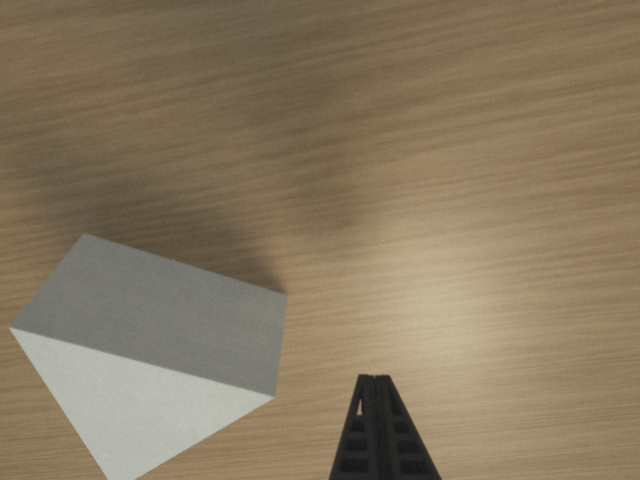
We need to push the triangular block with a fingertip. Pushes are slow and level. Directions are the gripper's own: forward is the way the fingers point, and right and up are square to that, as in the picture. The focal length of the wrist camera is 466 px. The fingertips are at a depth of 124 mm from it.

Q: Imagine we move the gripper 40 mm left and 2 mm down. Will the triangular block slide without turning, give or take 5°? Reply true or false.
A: false
